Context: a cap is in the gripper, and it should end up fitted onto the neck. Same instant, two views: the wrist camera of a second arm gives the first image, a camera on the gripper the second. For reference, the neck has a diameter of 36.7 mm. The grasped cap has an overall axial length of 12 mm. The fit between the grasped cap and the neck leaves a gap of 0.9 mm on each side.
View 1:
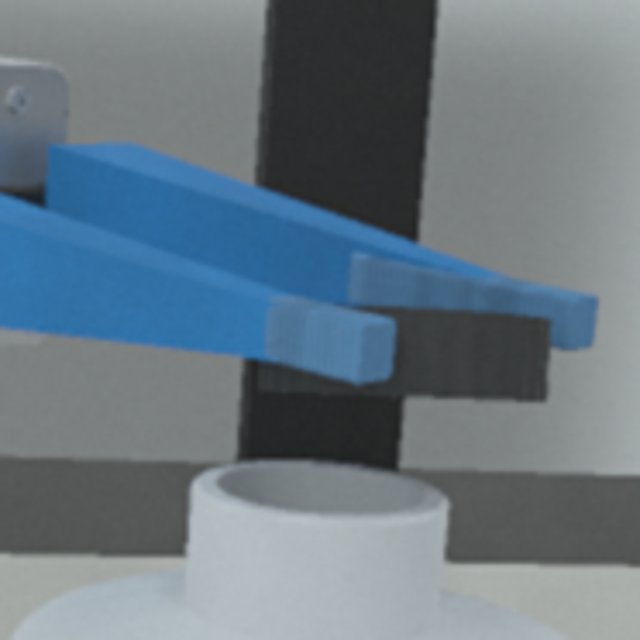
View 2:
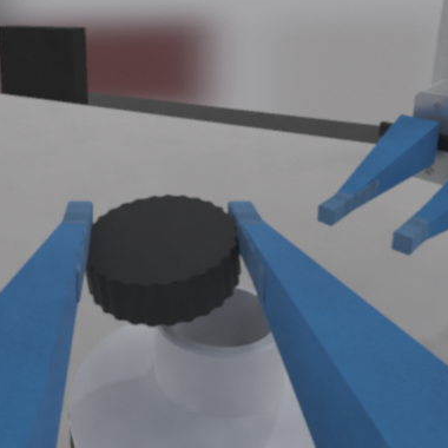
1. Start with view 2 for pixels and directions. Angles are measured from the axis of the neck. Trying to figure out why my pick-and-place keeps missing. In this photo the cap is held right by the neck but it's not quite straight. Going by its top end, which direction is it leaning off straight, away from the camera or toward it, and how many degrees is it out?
Toward the camera, 9°
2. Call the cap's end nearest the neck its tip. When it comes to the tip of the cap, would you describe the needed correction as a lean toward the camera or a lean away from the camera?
Toward
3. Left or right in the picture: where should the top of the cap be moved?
Right
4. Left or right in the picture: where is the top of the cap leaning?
Left
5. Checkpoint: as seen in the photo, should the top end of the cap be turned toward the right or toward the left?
right
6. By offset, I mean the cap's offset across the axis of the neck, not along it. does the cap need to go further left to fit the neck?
no
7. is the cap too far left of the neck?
yes
